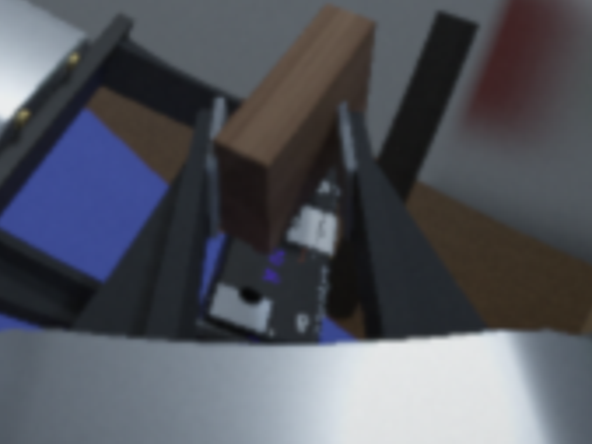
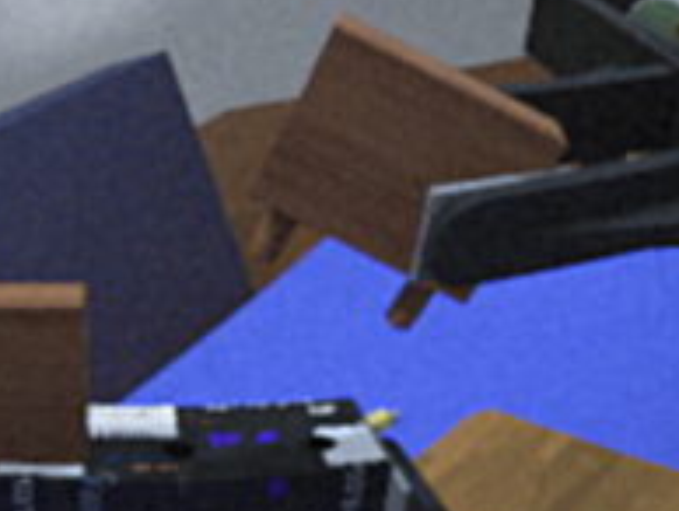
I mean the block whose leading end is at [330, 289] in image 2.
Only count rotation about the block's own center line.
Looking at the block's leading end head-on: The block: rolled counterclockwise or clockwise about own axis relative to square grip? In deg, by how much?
Counterclockwise, 30 degrees
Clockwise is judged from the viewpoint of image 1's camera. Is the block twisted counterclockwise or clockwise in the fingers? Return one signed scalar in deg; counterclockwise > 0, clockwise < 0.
-30
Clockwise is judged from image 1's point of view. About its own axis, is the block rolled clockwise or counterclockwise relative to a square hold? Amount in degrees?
Clockwise, 30 degrees
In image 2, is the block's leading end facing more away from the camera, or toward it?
Away
